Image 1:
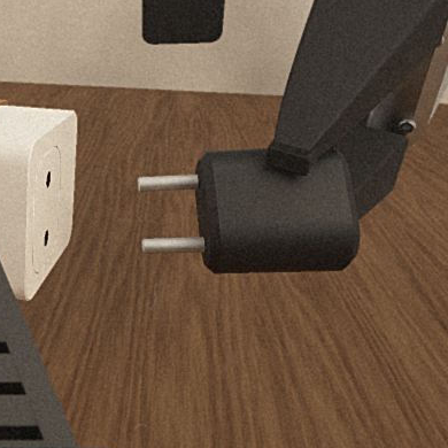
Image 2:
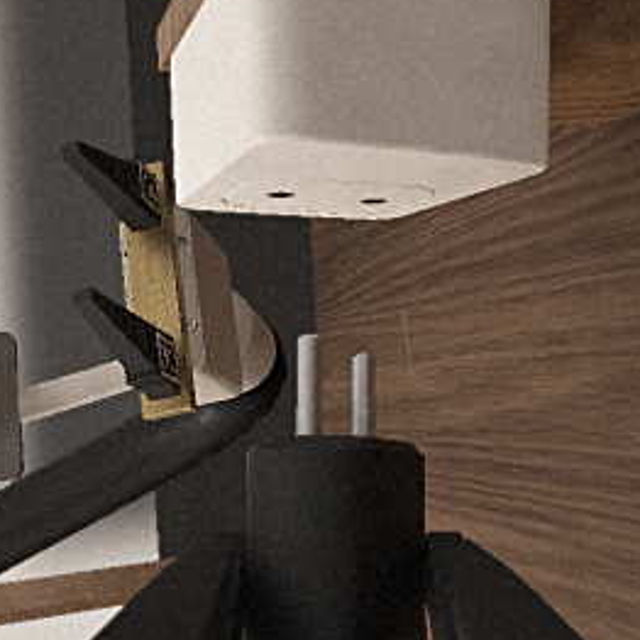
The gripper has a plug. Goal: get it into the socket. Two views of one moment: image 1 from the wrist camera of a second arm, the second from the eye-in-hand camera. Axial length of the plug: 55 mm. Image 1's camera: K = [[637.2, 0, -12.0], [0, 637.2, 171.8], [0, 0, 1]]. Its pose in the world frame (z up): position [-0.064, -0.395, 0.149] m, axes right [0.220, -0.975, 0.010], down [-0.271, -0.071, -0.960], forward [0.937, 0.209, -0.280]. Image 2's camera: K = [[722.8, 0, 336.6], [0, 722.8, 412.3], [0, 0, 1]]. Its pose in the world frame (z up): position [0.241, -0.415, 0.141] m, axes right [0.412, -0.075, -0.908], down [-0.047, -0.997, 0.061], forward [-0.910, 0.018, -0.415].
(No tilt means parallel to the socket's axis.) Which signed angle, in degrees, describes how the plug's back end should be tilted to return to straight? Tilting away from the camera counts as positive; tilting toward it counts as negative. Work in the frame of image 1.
-9°
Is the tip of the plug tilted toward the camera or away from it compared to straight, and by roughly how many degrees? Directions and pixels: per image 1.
Toward the camera, 9°
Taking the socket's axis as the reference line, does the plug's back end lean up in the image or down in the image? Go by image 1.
up
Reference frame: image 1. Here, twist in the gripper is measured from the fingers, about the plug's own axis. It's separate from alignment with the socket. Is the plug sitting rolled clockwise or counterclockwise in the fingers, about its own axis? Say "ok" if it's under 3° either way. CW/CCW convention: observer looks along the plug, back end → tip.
counterclockwise
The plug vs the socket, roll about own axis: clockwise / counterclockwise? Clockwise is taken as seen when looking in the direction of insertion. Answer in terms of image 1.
clockwise
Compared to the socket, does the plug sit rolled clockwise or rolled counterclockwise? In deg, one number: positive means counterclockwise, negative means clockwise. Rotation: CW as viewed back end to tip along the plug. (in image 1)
-34
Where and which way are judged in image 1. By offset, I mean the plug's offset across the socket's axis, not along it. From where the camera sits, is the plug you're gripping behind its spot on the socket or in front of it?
Behind
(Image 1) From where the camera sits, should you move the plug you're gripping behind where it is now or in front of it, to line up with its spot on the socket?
In front
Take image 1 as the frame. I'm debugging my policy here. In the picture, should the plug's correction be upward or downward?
Downward
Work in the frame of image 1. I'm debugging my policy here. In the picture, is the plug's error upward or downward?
Upward
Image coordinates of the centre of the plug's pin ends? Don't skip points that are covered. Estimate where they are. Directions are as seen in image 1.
(140, 215)
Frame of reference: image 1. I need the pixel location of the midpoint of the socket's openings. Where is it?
(47, 209)
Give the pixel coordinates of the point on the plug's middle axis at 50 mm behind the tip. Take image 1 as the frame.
(320, 208)
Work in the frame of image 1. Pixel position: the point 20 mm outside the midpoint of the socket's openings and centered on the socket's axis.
(112, 217)
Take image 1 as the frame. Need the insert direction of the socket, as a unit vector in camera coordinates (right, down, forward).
[-0.94, -0.11, 0.34]
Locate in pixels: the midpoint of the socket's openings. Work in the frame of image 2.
(328, 198)
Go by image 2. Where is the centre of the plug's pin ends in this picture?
(338, 346)
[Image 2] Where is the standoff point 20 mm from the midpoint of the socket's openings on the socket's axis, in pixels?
(330, 307)
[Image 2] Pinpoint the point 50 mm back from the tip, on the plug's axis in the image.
(338, 625)
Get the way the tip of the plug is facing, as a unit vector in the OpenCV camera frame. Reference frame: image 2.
[0.00, -0.99, 0.12]
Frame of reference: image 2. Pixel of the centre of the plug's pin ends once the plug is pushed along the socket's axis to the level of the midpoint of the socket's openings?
(336, 193)
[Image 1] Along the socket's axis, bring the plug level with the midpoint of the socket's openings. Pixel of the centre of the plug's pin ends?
(51, 203)
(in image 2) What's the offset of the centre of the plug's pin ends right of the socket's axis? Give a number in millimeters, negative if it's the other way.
+1
